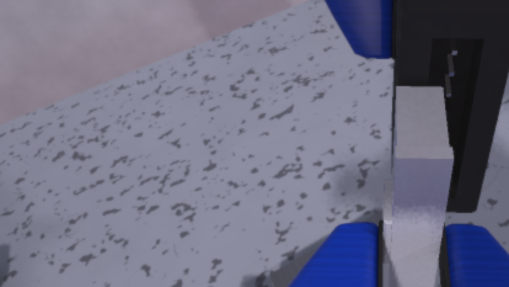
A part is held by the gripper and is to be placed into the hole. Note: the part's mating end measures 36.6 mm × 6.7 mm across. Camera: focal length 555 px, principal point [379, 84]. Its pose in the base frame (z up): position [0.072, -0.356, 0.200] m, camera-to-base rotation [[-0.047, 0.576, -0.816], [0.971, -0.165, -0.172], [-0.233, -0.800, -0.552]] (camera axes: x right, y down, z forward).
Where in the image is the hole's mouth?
[445, 130]
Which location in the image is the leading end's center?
[412, 168]
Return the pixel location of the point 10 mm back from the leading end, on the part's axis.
[414, 219]
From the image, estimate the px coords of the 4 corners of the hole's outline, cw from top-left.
[432, 37], [484, 38], [455, 199], [416, 198]
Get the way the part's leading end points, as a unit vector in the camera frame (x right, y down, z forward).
[0.01, -0.66, 0.75]
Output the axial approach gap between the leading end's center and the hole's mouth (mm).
1.7
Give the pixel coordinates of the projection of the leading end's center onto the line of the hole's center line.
[446, 138]
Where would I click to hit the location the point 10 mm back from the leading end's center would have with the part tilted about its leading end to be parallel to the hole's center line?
[414, 220]
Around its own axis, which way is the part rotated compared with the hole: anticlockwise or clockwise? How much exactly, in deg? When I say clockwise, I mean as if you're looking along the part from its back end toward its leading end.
0 deg
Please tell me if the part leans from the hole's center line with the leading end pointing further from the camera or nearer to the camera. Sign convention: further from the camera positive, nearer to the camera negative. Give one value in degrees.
2
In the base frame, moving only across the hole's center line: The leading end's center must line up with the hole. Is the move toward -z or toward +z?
+z
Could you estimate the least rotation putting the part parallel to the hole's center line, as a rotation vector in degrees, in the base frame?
[0, 2, 0]
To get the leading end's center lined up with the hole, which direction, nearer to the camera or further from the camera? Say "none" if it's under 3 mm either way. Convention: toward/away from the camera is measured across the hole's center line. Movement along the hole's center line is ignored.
Nearer
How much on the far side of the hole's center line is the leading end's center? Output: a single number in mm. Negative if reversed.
7.0
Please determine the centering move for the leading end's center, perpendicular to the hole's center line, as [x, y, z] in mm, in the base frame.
[0.9, 6.6, 6.1]
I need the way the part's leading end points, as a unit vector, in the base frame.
[-0.99, -0.01, 0.11]
